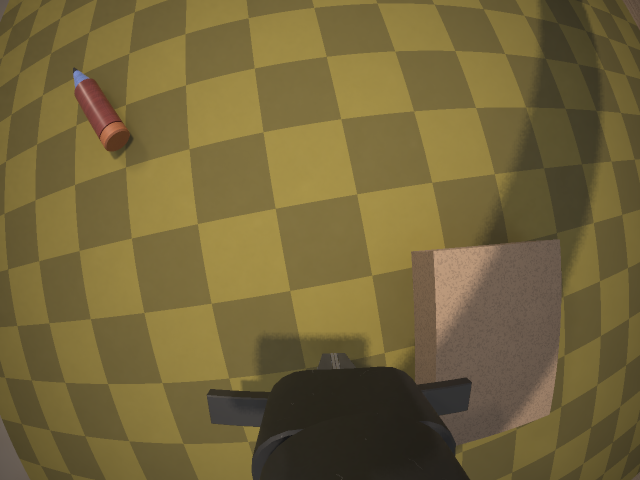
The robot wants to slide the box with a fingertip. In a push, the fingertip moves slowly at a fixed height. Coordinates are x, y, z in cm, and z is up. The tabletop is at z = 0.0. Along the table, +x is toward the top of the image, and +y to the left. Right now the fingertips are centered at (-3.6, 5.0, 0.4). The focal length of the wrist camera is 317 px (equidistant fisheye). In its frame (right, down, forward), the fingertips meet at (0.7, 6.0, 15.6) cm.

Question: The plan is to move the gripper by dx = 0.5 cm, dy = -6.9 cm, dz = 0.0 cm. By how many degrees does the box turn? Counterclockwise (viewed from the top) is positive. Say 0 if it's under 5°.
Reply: 0

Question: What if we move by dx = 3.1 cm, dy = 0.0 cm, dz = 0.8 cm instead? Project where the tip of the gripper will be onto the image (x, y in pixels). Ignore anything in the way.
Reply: (335, 301)

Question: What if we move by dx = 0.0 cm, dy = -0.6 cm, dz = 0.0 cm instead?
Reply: (345, 356)
